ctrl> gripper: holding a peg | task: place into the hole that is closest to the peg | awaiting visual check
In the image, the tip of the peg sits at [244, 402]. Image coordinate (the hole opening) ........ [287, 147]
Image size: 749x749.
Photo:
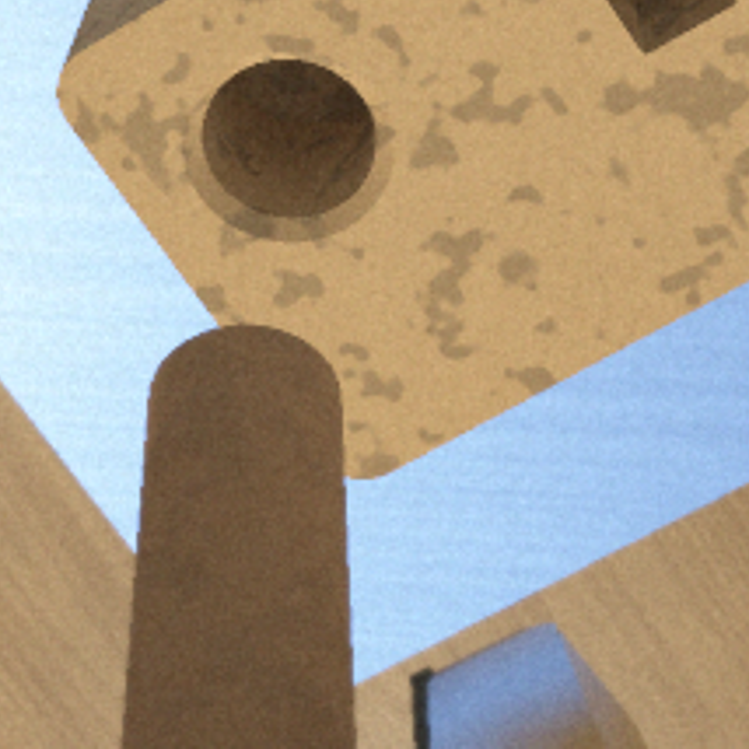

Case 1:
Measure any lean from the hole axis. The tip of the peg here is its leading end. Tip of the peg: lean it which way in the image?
Right
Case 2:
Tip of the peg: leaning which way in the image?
Left
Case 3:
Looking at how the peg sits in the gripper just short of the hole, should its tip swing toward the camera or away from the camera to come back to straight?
Its tip should swing 7° away from the camera.
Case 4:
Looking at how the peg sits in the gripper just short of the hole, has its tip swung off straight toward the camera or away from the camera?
Its tip has swung 7° toward the camera.
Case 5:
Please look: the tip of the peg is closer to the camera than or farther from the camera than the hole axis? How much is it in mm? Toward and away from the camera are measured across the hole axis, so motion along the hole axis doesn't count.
Closer, 0.1 mm
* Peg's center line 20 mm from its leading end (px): [240, 656]
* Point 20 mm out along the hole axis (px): [267, 283]
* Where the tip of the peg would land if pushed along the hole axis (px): [284, 146]
